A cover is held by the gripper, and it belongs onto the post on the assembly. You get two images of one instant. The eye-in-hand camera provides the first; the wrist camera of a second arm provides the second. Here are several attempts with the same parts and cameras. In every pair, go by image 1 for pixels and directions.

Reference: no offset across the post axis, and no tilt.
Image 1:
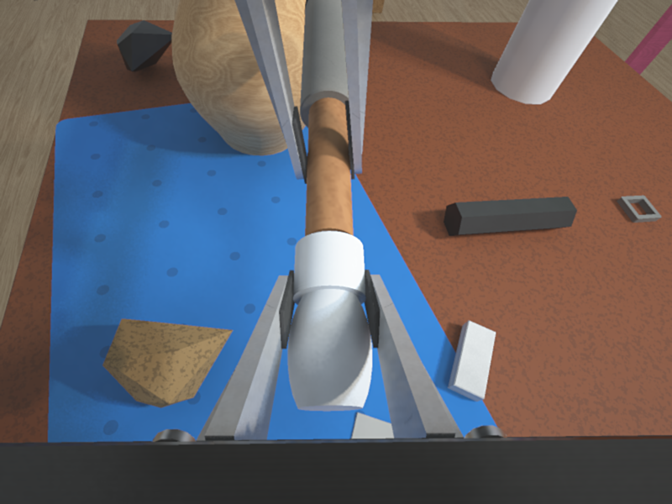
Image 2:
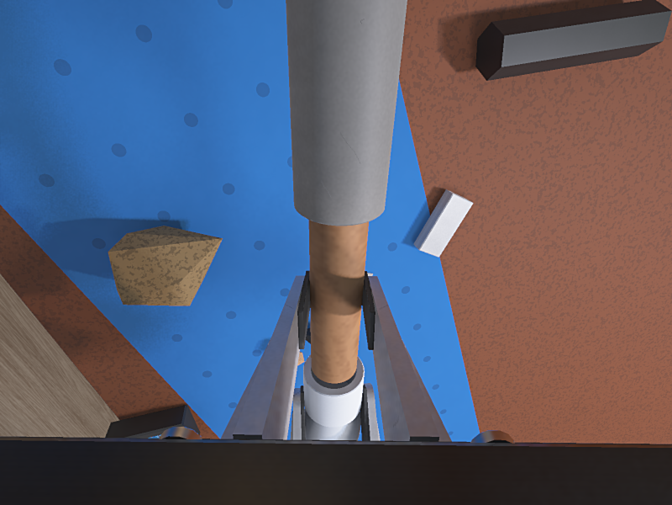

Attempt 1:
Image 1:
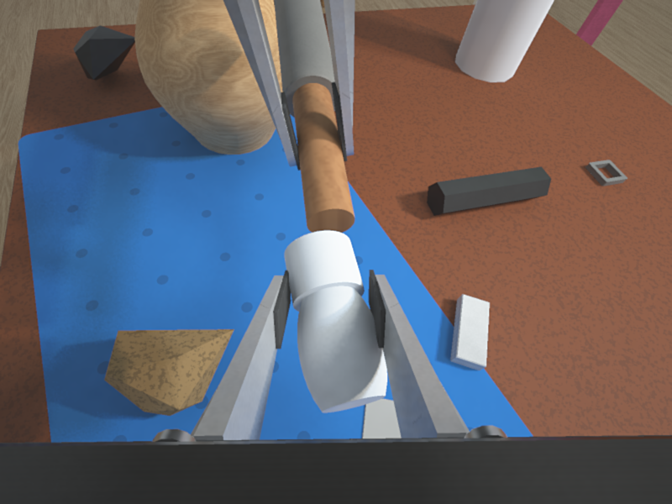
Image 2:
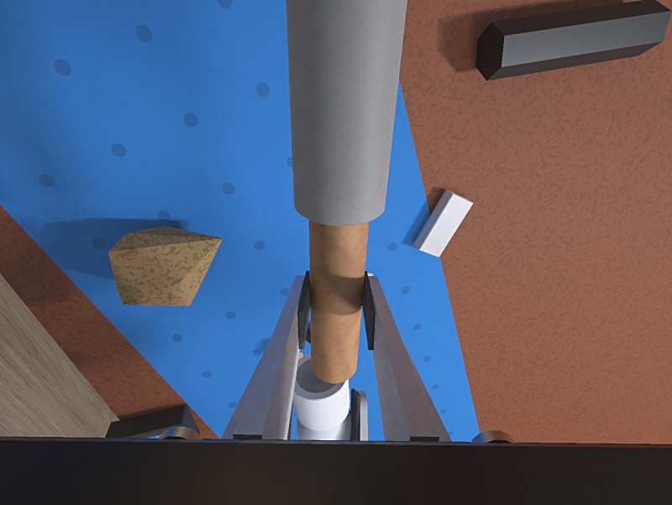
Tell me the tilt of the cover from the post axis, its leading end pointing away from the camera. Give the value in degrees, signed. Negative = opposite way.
+1.5
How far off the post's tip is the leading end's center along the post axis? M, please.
0.008 m

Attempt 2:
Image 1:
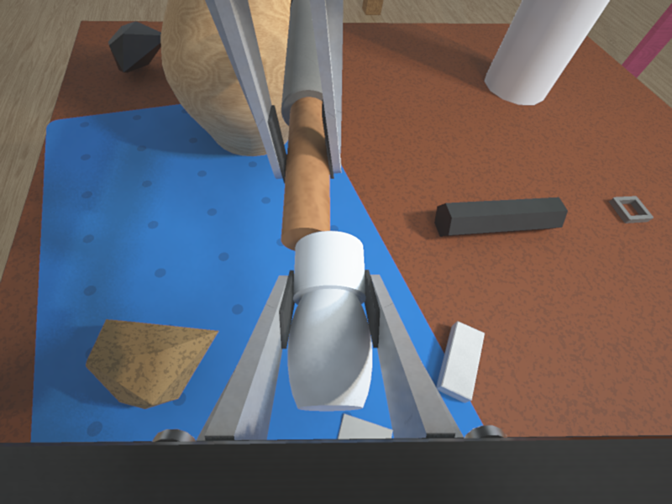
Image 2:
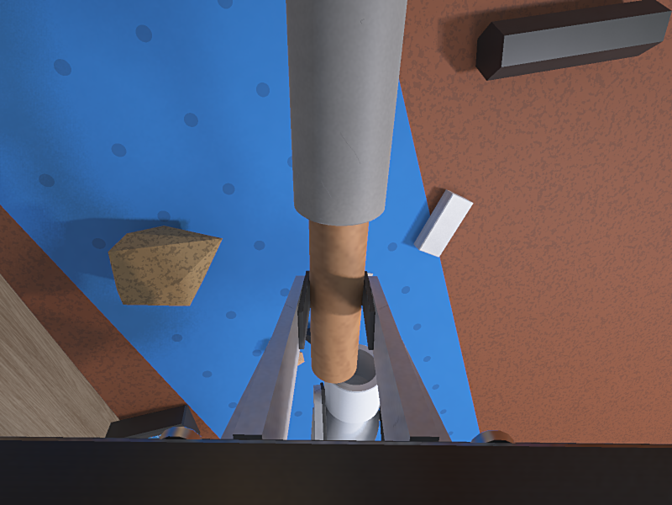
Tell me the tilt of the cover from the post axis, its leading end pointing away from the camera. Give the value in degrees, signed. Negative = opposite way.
0.0
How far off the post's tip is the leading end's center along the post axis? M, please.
0.003 m

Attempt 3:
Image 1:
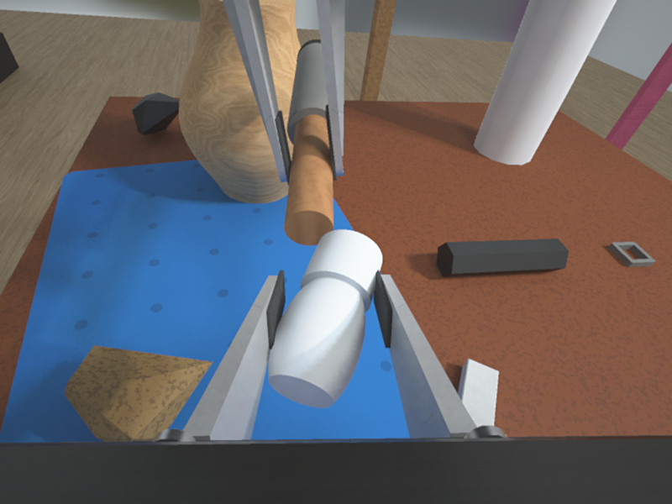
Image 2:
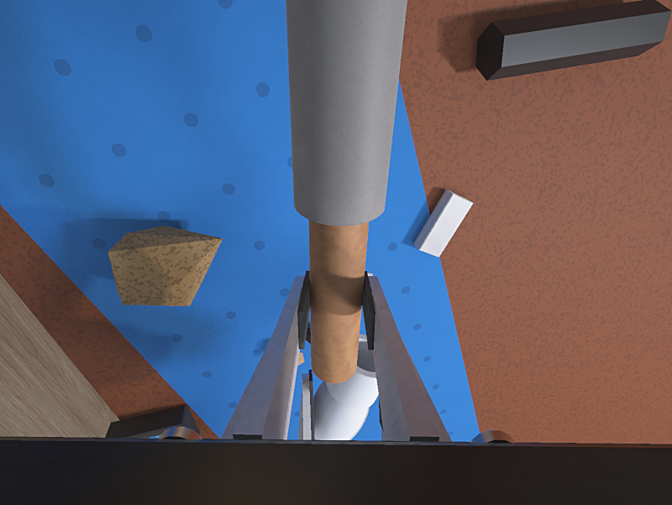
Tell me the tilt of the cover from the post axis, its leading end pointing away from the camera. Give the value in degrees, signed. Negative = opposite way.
+1.1
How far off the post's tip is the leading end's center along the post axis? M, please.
0.004 m

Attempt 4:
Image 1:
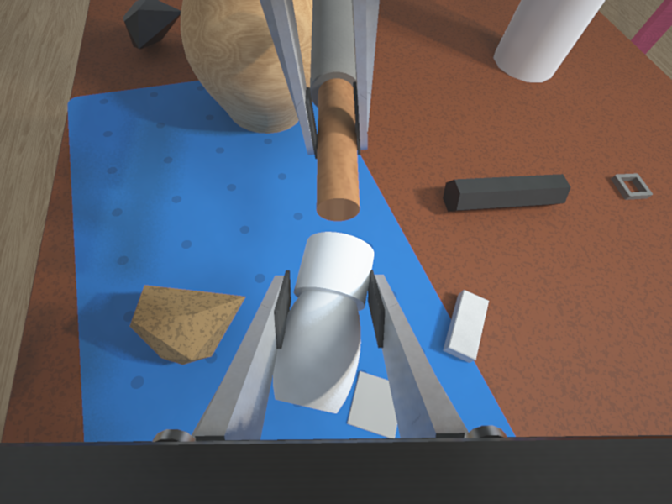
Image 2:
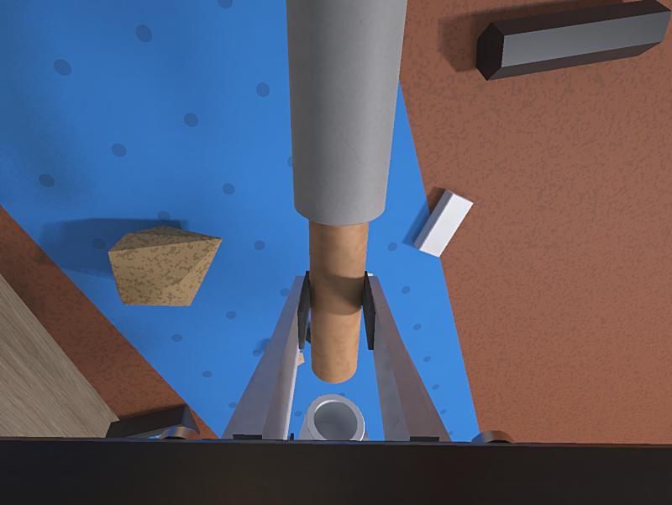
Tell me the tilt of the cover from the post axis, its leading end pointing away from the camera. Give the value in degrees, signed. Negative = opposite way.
-0.8
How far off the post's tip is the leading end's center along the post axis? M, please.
0.020 m
